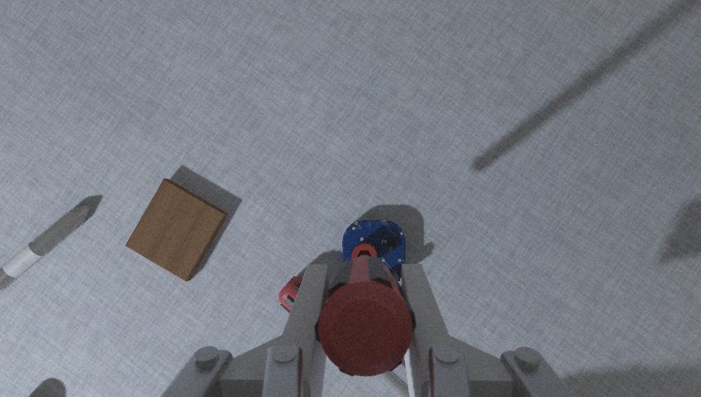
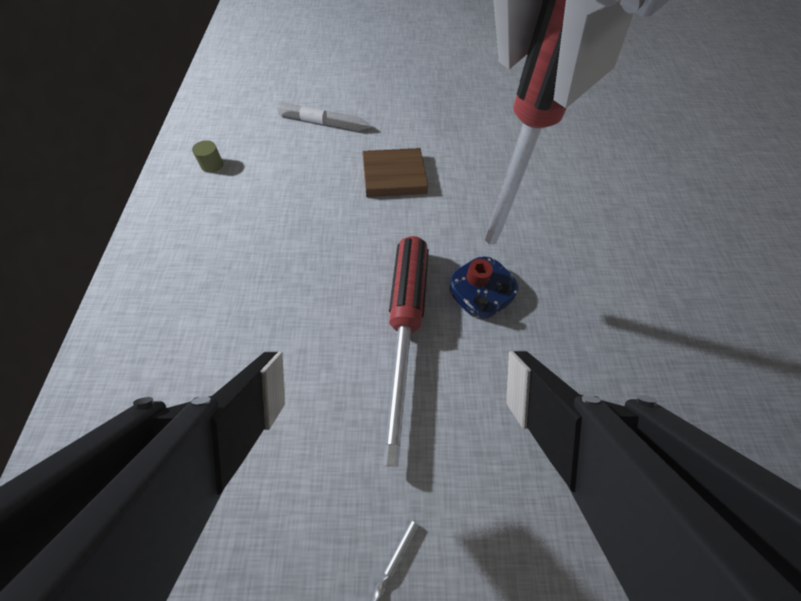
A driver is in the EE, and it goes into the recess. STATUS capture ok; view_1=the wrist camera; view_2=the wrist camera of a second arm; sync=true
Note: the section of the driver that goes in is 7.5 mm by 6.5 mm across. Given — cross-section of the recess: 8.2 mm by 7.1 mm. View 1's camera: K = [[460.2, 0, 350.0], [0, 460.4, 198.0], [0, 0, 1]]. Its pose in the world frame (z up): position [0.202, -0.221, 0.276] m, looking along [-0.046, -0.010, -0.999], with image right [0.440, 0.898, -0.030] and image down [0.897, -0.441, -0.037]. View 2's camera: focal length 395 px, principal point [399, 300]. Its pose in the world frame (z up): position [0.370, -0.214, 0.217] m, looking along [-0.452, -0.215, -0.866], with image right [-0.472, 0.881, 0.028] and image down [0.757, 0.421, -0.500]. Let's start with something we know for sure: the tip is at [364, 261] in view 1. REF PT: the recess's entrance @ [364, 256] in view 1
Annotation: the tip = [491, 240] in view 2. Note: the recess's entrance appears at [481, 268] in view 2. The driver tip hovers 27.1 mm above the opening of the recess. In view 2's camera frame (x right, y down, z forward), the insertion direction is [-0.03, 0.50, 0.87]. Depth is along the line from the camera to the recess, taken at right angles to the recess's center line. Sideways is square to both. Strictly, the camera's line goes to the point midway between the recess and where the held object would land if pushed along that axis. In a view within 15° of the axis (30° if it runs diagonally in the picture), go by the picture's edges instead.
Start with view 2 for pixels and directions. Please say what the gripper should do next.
It's lined up and straight, so push it straight in.
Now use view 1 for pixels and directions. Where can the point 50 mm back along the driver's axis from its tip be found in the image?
[364, 274]
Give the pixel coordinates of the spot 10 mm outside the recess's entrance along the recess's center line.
[364, 258]
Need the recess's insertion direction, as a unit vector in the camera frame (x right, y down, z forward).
[0.03, 0.04, 1.00]
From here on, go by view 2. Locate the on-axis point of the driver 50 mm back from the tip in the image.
[517, 168]
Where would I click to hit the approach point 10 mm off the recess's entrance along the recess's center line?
[484, 258]
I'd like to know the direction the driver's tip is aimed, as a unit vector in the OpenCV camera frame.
[-0.03, 0.50, 0.87]
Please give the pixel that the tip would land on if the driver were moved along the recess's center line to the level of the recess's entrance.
[481, 268]
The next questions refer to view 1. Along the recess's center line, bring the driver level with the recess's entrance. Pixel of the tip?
[364, 256]
